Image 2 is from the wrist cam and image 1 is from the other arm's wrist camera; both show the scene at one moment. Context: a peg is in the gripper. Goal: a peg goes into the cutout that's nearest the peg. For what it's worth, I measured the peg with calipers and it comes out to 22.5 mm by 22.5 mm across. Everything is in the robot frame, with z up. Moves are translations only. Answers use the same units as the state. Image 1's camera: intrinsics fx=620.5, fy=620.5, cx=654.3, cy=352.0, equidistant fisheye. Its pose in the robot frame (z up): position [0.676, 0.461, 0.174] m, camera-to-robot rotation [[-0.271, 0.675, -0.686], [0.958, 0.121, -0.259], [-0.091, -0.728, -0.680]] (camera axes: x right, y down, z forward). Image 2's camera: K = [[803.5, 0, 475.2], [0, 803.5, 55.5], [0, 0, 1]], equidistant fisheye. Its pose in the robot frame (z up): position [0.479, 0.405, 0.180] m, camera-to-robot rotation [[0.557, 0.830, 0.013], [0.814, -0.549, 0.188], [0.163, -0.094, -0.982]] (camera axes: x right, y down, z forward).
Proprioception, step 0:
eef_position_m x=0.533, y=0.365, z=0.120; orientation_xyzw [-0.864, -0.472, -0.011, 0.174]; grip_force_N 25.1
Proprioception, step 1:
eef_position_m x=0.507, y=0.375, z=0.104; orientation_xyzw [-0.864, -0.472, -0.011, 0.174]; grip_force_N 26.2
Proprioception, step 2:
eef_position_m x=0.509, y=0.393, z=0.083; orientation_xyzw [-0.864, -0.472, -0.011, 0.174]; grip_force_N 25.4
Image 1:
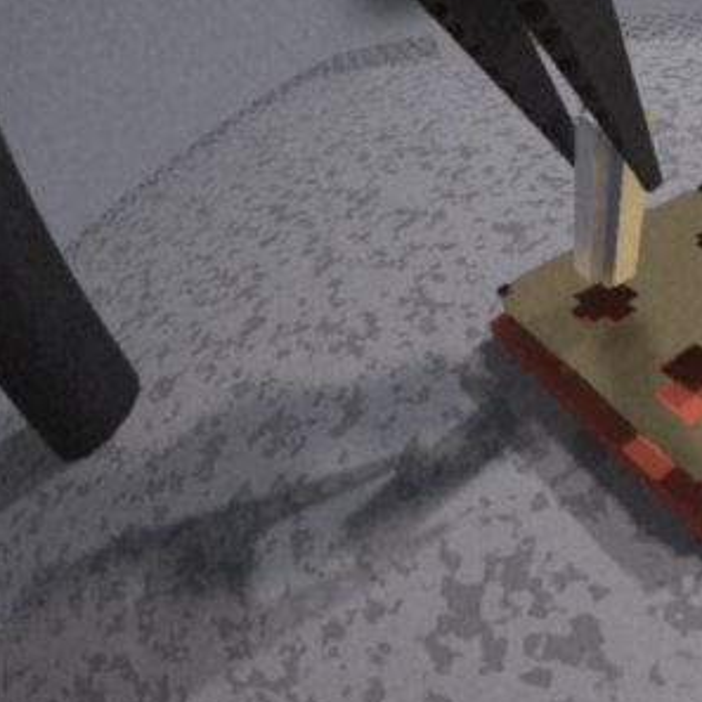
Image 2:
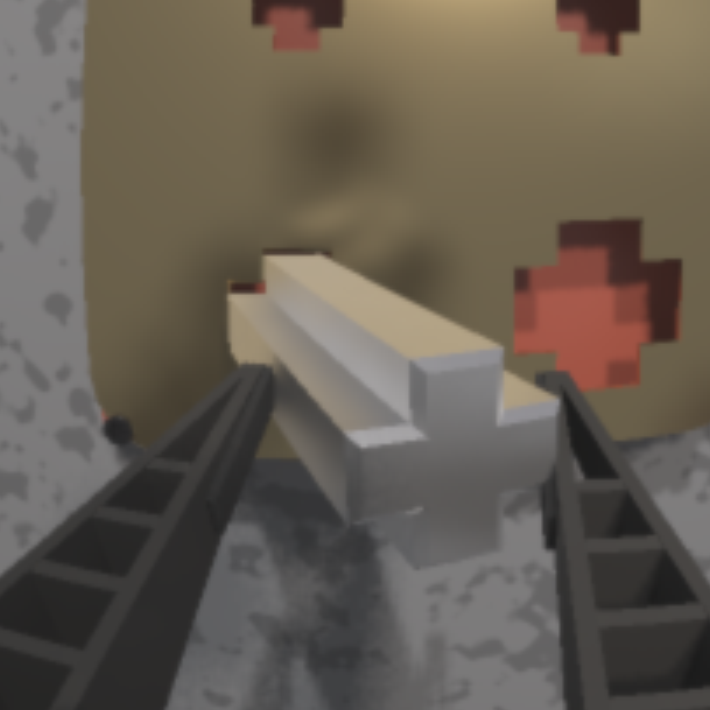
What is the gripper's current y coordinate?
0.393
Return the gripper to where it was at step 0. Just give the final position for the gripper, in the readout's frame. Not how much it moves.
x=0.533, y=0.365, z=0.120
